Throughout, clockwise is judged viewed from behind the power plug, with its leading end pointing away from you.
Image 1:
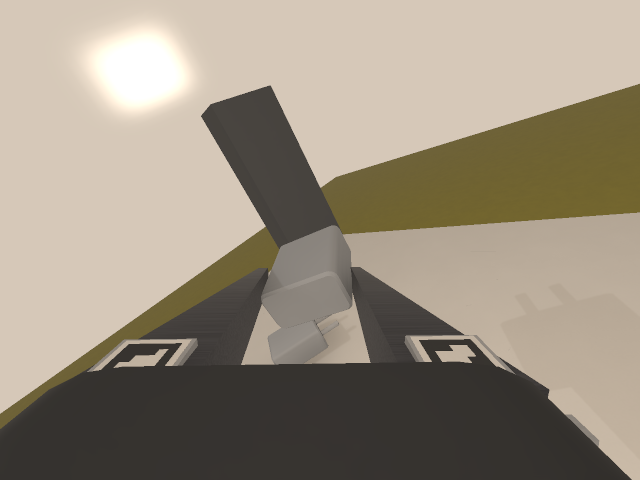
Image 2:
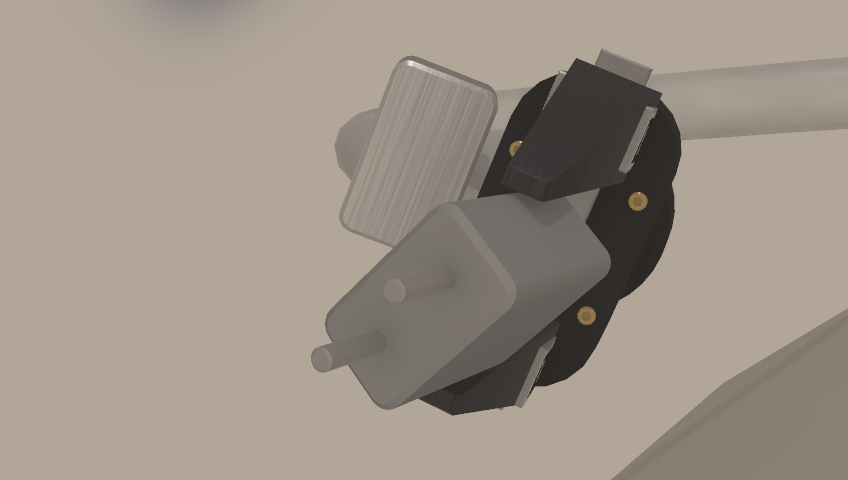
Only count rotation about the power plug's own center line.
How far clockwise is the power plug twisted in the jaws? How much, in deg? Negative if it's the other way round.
-26

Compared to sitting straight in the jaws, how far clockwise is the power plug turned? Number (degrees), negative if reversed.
-26
